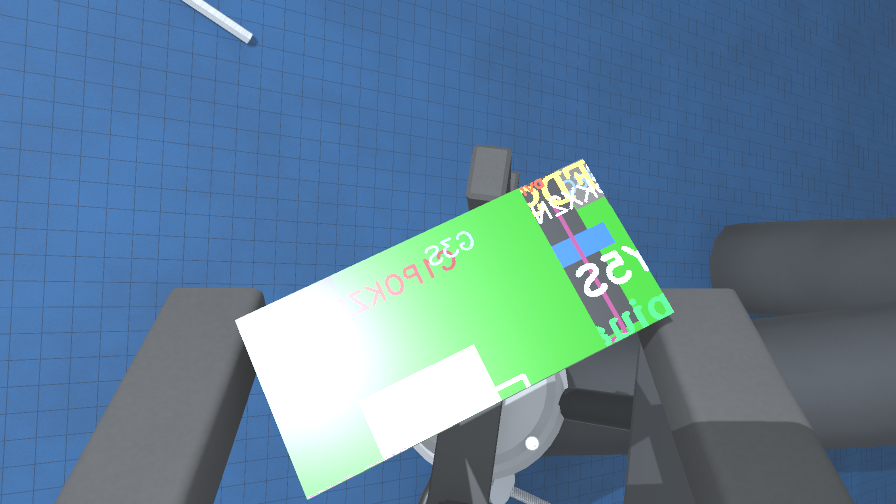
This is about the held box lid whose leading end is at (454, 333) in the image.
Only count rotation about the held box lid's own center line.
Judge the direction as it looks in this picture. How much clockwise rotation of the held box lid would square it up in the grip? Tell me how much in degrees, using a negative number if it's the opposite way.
26
